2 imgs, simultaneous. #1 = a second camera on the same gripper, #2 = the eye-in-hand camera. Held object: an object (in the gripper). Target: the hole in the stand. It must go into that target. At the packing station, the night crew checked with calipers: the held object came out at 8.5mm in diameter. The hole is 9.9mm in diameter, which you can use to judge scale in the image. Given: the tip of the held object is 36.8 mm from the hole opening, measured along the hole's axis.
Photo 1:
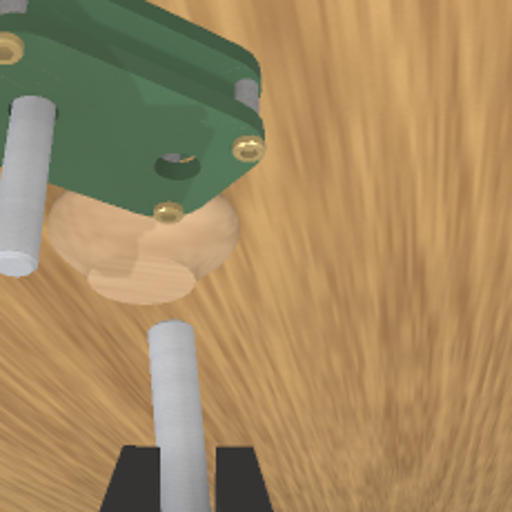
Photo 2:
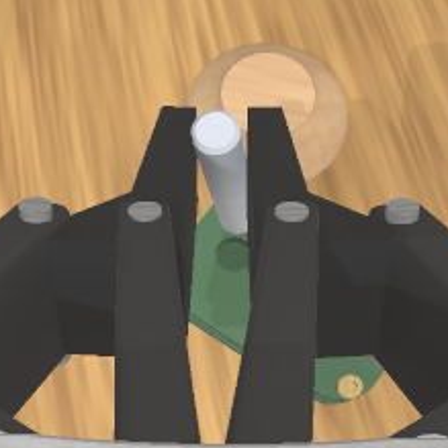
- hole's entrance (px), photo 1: (177, 166)
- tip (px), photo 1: (170, 327)
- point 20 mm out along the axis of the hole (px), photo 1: (176, 250)
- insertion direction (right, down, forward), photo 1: [0.00, -0.88, 0.48]
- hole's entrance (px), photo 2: (233, 254)
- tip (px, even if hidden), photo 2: (238, 217)
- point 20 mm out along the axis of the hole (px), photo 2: (234, 234)
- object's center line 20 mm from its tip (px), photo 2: (230, 188)
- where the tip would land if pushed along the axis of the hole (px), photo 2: (236, 257)
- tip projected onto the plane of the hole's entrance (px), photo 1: (173, 164)

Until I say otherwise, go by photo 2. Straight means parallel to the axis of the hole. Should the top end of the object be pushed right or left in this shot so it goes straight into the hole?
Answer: Right.

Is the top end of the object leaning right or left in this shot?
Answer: Left.

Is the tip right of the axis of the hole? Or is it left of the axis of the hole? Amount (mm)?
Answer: 0.9 mm right

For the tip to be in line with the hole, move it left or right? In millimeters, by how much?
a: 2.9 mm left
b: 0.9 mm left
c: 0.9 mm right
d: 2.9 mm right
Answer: b

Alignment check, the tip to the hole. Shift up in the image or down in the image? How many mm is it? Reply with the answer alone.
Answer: 0.9 mm up

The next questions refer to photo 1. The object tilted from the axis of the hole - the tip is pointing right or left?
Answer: left

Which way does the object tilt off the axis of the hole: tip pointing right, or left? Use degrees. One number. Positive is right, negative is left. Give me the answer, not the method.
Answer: -5
